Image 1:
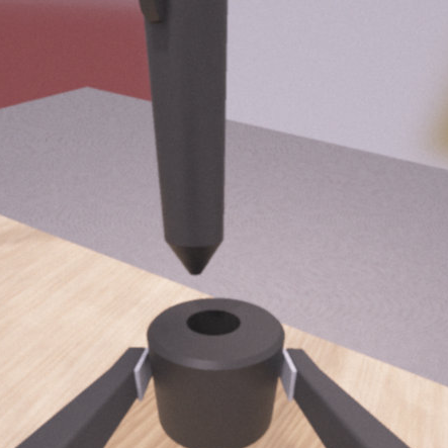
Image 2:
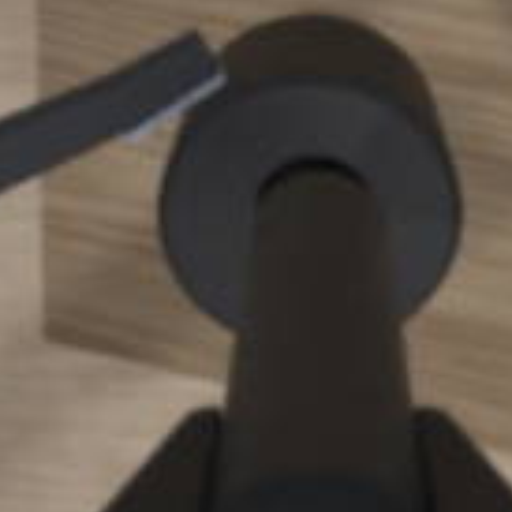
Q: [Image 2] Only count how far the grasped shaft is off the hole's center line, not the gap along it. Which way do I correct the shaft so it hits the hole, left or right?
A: left

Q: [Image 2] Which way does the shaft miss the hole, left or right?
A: right

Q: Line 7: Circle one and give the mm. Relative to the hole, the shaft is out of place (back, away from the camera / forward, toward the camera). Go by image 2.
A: Forward, toward the camera, 9.2 mm

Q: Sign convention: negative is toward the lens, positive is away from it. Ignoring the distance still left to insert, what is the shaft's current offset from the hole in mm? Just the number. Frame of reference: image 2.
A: -9.2
